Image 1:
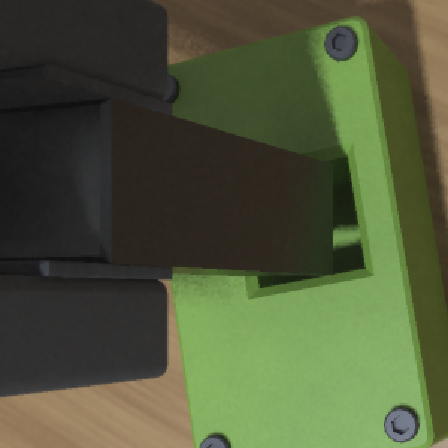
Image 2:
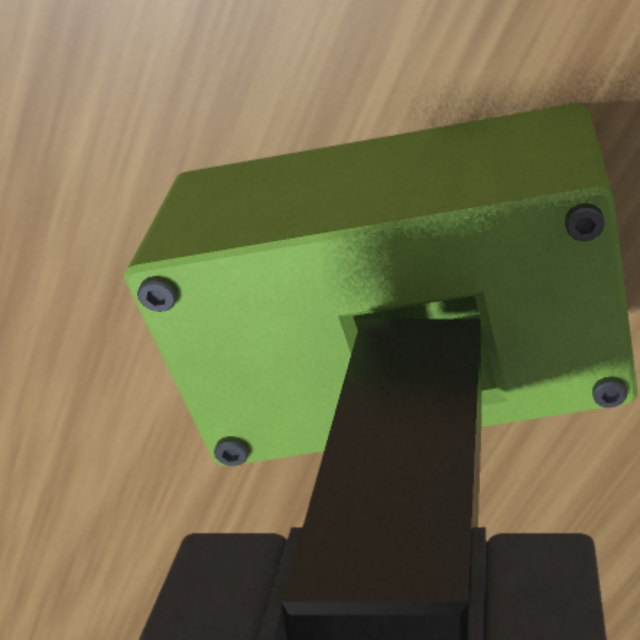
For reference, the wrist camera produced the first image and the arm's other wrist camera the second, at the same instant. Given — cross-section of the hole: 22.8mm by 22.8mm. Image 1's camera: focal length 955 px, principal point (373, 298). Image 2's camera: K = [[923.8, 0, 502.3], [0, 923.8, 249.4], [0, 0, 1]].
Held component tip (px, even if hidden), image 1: (286, 221)
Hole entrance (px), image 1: (299, 221)
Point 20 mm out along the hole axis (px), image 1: (261, 209)
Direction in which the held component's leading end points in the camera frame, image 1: [0.40, 0.00, 0.92]
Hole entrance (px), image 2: (426, 360)
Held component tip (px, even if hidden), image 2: (423, 366)
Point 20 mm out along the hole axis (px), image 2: (422, 435)
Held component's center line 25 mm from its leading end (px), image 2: (411, 451)
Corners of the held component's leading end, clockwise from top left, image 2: (367, 320), (475, 320), (476, 410), (374, 410)
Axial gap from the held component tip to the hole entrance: 3.6 mm
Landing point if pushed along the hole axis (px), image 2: (424, 353)
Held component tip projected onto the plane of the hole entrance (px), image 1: (292, 223)

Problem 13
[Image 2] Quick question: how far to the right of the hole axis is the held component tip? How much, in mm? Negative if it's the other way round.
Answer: -0.5

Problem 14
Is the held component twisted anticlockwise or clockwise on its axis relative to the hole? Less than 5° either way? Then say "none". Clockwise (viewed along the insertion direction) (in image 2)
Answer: Clockwise

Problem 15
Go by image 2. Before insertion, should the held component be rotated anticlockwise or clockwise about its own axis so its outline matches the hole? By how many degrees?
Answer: 10° anticlockwise

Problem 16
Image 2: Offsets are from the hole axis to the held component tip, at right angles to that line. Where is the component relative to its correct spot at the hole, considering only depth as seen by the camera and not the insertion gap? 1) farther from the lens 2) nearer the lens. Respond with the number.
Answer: 2

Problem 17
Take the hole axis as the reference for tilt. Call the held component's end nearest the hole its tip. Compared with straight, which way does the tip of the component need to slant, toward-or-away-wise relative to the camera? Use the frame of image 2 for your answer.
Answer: Toward the camera

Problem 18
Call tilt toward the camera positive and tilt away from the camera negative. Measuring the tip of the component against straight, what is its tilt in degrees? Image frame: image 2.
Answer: -8°

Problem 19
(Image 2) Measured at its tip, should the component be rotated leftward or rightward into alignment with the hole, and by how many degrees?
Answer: Leftward, 3°

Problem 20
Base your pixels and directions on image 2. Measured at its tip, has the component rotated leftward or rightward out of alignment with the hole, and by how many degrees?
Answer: Rightward, 3°
